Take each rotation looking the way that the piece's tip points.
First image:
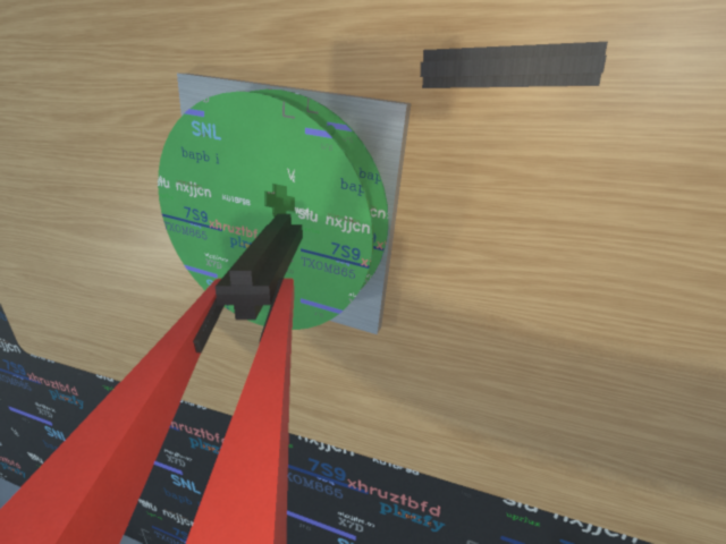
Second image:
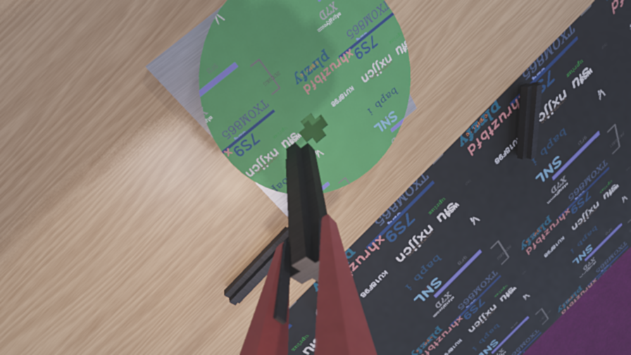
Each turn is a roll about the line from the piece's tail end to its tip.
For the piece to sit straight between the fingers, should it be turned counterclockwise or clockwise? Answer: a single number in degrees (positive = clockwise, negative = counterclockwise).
0
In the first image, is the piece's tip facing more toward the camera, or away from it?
away
